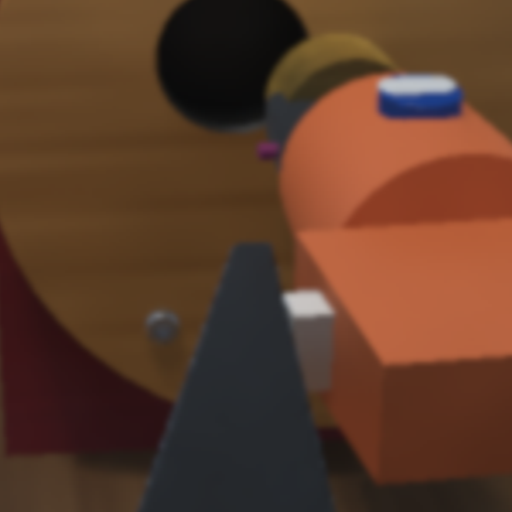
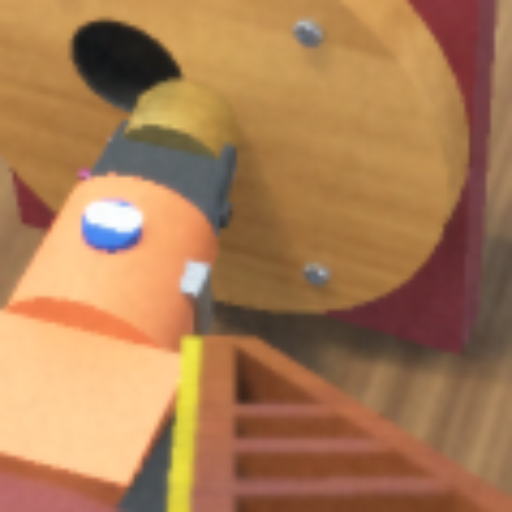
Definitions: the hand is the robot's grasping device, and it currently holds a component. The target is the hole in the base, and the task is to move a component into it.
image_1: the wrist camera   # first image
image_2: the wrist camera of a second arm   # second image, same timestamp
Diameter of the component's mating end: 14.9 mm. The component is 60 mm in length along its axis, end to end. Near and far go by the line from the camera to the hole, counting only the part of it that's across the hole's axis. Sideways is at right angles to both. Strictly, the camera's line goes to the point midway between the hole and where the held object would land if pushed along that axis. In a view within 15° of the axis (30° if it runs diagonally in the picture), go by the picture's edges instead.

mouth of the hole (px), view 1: x=233, y=58
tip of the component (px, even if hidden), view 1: x=327, y=89
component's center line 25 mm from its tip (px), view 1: x=397, y=192
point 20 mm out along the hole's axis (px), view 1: x=255, y=121
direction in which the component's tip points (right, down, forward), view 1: [-0.12, -0.26, 0.96]
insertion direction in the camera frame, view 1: [-0.02, -0.20, 0.98]
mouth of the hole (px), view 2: x=127, y=68
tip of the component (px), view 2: x=193, y=111
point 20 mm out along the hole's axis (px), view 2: x=61, y=167
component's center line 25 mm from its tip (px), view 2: x=132, y=252
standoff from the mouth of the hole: 0.0010 m
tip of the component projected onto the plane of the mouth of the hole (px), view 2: x=196, y=106
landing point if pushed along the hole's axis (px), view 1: x=325, y=87

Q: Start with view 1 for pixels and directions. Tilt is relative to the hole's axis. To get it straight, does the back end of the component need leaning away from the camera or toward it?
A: Toward the camera

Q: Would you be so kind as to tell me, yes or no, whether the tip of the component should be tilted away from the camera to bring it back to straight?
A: Yes

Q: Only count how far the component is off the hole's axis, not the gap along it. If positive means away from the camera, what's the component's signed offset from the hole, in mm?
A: +7.3 mm

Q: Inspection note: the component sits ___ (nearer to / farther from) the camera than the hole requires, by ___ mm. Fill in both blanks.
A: Farther from, 7.3 mm

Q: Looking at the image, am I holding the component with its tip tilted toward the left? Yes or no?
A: Yes

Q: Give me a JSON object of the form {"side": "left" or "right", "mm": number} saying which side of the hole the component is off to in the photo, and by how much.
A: {"side": "right", "mm": 8.1}
